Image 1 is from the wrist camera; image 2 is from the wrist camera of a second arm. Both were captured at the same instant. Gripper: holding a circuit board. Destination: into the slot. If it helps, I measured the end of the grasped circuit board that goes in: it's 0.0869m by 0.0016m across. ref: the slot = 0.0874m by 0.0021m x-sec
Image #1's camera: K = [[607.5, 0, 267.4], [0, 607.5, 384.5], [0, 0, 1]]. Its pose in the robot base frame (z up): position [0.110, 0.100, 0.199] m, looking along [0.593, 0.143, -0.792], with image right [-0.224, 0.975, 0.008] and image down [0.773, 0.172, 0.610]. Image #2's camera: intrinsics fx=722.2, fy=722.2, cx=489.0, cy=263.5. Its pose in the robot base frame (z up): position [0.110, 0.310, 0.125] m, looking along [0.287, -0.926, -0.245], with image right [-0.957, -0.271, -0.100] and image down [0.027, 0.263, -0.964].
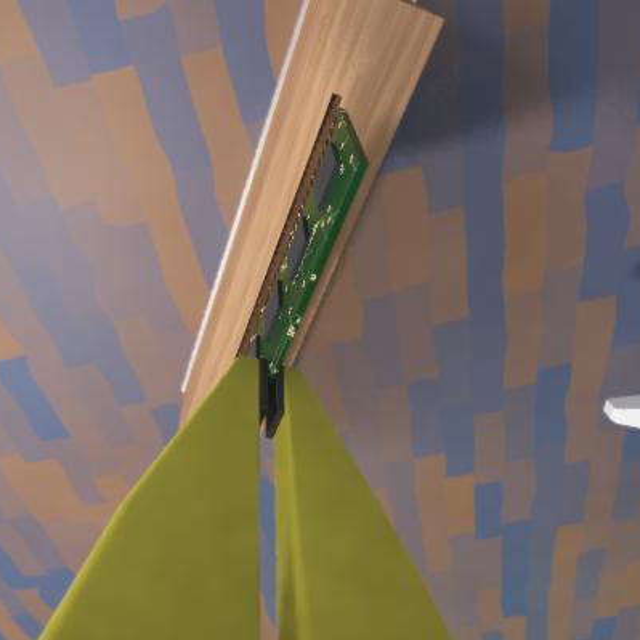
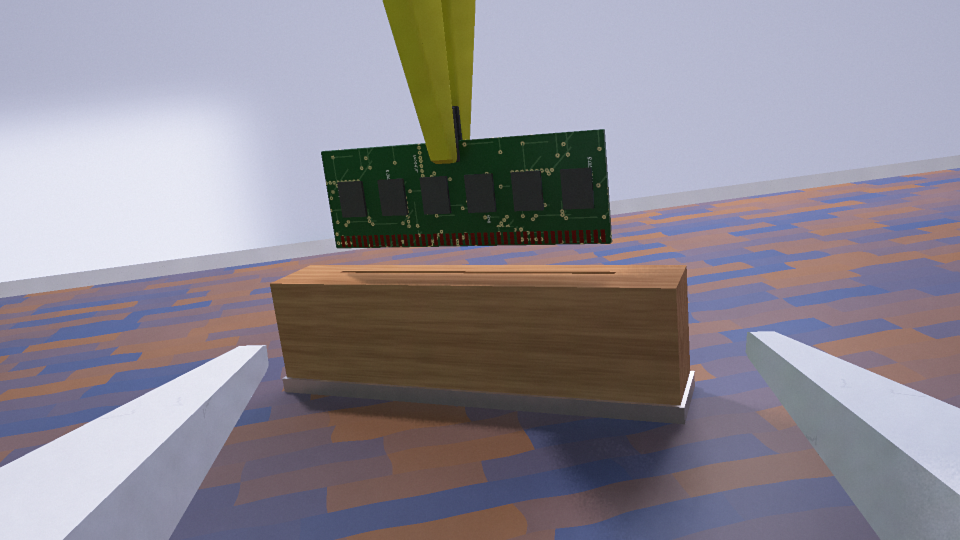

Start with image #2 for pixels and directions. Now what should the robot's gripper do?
It's lined up and straight, so guide it straight in.
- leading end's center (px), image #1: x=267, y=303
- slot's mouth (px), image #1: x=266, y=285
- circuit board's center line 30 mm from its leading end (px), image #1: x=268, y=385
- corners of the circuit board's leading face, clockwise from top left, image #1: x=334, y=118, x=342, y=121, x=220, y=433, x=214, y=432
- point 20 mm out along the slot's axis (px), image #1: x=266, y=331
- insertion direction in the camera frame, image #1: [-0.01, -0.61, 0.79]
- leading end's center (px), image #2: x=464, y=245
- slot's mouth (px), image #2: x=467, y=272
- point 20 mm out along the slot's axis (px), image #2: x=460, y=205
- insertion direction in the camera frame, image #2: [0.10, 0.96, 0.24]
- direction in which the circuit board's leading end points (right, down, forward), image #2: [0.11, 0.96, 0.24]
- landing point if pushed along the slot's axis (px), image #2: x=467, y=272
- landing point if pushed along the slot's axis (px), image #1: x=266, y=286

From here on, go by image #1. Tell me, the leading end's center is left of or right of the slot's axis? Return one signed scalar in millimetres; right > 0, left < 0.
0.1
